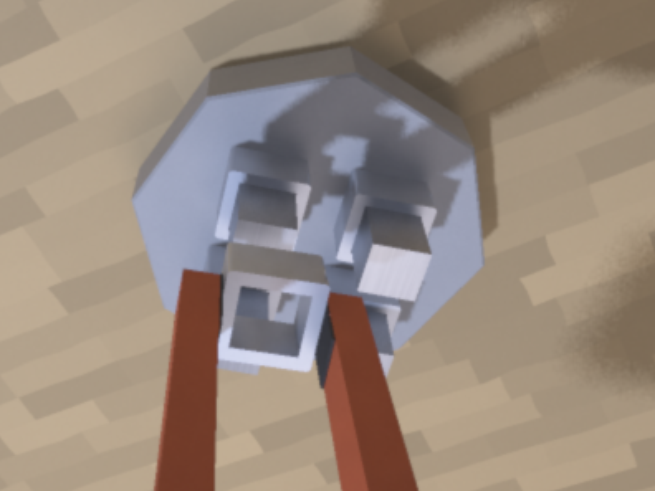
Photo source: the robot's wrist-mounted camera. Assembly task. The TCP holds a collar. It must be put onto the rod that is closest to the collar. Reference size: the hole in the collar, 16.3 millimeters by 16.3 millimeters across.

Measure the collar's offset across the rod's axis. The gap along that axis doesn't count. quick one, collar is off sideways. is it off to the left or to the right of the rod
to the right

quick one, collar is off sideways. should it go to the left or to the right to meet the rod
to the left

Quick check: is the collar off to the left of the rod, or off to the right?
It's off to the right.

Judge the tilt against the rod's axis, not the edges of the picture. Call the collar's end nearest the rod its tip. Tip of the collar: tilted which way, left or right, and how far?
2.8° to the left

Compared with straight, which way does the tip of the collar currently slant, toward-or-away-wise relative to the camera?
Away from the camera

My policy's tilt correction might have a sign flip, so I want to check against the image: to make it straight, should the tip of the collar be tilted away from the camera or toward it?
The tip should be tilted toward the camera.

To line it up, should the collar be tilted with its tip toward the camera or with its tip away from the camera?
Tilt it 8.2° with its tip toward the camera.

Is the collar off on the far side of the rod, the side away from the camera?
No

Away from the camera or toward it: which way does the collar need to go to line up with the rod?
away
